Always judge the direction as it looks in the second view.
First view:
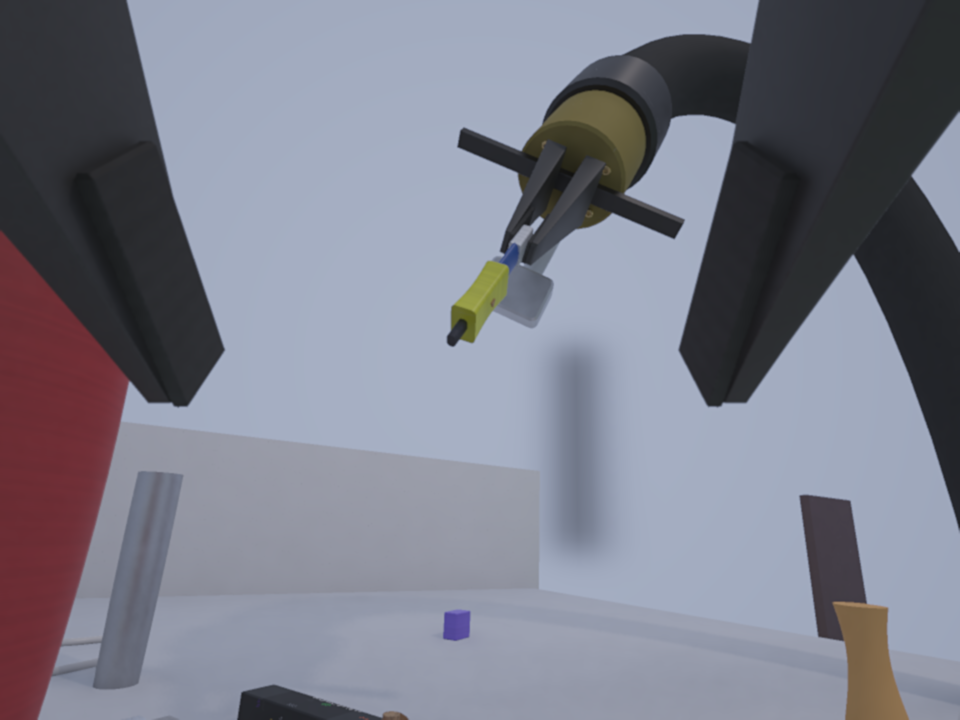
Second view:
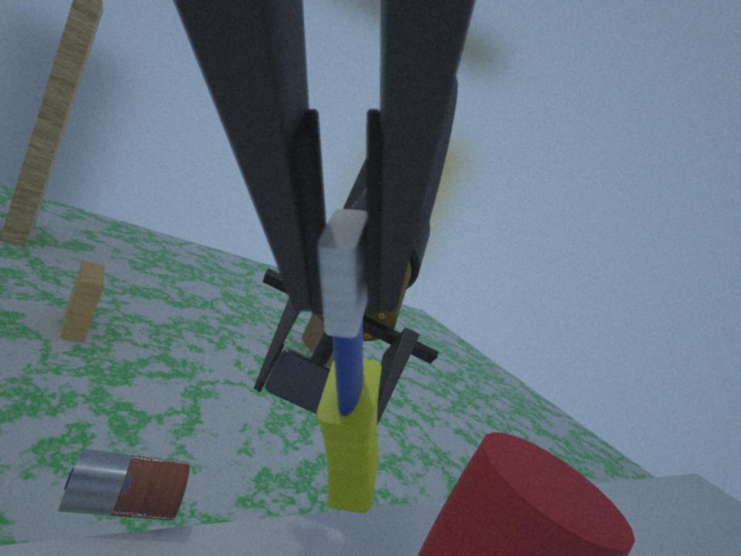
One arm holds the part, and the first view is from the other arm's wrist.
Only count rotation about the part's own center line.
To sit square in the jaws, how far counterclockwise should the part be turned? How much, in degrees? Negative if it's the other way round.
+10

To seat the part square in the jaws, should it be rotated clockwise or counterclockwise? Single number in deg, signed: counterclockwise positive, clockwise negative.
+10
